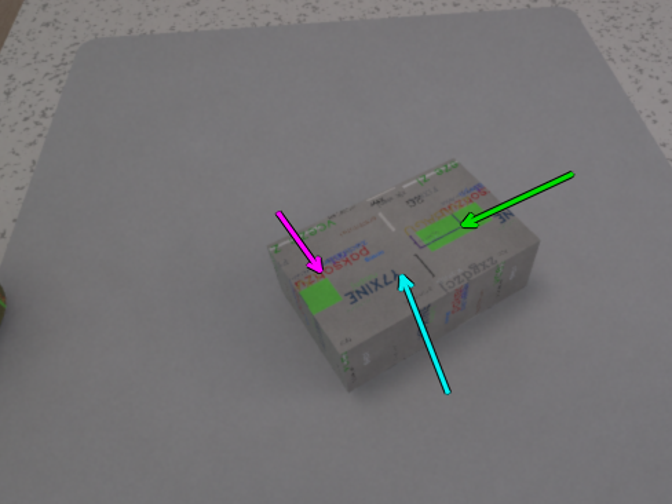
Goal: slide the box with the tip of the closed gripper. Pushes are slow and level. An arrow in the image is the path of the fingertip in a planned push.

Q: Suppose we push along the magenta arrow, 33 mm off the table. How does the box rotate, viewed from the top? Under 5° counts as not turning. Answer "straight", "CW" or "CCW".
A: CCW
